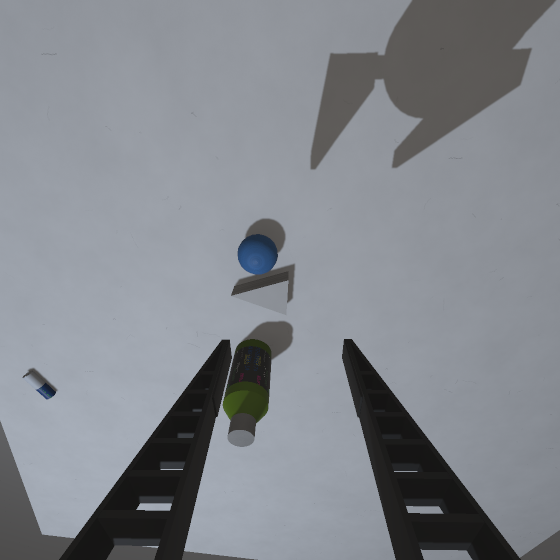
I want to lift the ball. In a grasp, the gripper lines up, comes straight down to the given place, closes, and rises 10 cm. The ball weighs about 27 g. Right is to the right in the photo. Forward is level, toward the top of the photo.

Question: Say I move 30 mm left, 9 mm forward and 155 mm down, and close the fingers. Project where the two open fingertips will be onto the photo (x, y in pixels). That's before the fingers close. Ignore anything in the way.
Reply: (227, 244) and (288, 244)

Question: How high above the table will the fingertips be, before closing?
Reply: 23 mm

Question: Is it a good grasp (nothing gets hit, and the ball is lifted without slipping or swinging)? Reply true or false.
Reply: true

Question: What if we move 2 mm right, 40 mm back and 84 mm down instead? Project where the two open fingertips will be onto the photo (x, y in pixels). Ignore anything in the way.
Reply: (252, 321) and (323, 320)

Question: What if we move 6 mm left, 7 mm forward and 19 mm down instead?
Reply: (226, 319) and (328, 318)

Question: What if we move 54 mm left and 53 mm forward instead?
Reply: (116, 266) and (245, 265)

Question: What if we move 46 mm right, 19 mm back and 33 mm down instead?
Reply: (303, 338) and (395, 338)
